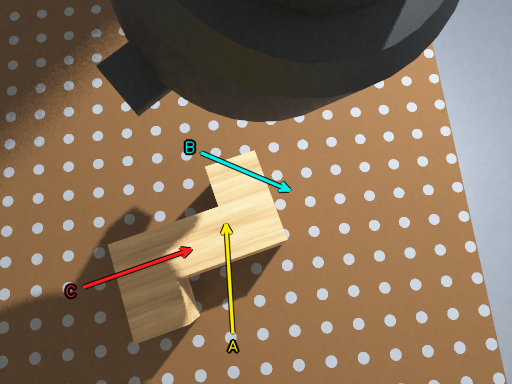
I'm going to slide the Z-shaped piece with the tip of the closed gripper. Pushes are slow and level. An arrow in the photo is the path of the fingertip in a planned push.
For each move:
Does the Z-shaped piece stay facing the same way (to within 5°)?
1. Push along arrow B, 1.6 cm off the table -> No
